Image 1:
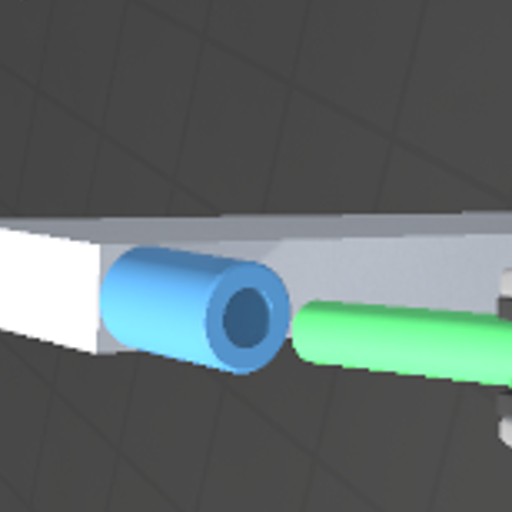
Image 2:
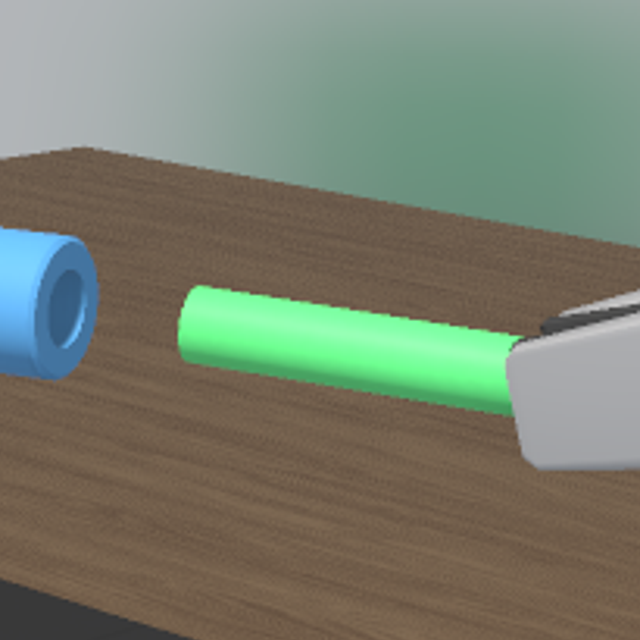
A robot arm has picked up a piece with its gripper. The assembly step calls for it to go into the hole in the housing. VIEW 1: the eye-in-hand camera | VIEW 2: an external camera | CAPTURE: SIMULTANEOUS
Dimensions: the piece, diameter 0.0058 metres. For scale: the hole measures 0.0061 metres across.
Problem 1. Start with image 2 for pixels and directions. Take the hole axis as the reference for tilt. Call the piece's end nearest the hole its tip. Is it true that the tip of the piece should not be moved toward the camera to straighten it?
Yes

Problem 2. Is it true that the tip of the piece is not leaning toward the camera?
No

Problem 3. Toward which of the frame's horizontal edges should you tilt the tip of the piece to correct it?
Toward the bottom edge

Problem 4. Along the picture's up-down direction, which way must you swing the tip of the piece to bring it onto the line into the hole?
Downward
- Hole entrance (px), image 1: (248, 317)
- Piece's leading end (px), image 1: (315, 330)
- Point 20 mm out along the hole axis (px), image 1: (378, 344)
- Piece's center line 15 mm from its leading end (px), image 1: (427, 342)
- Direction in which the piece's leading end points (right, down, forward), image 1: [-0.71, 0.00, 0.70]
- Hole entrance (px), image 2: (66, 308)
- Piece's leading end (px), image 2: (193, 324)
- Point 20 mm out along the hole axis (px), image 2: (302, 338)
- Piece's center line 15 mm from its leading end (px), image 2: (379, 354)
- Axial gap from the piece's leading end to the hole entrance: 1.09 cm
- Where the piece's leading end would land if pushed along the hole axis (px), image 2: (67, 308)
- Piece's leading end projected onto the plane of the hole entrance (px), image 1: (248, 317)

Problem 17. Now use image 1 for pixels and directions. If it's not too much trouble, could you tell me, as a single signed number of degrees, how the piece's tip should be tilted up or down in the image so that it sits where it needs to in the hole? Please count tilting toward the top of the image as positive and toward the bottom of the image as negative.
+3.7°

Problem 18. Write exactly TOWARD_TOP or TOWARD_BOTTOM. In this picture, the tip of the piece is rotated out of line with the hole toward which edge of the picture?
TOWARD_BOTTOM
